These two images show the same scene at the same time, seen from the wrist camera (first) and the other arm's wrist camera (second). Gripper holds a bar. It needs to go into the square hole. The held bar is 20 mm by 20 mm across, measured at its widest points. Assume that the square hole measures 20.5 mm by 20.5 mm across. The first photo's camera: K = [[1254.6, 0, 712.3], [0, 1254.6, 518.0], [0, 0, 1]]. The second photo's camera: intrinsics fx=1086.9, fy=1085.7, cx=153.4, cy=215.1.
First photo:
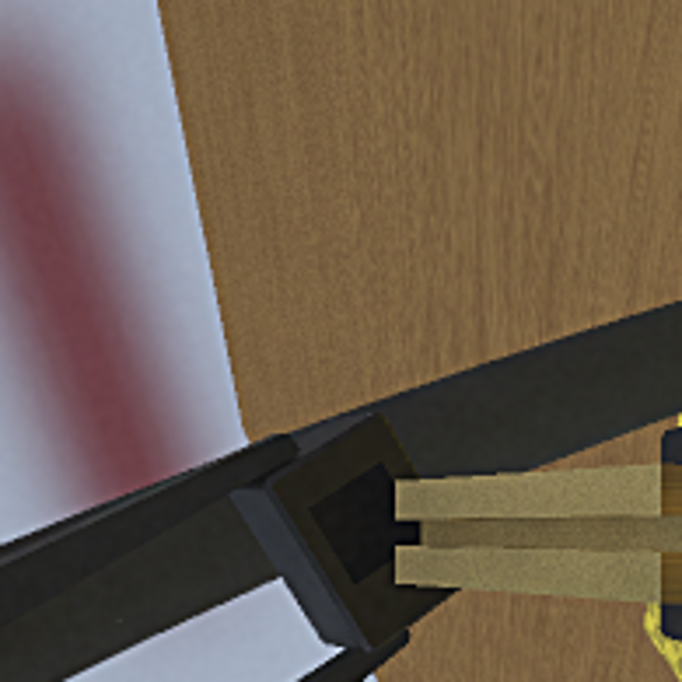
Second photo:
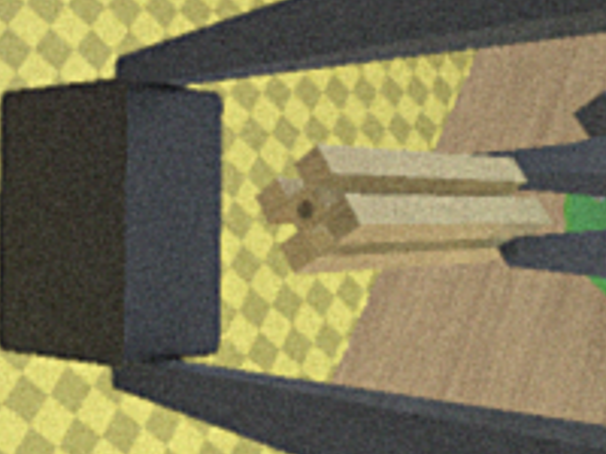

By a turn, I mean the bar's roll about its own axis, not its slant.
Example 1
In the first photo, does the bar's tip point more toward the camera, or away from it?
away
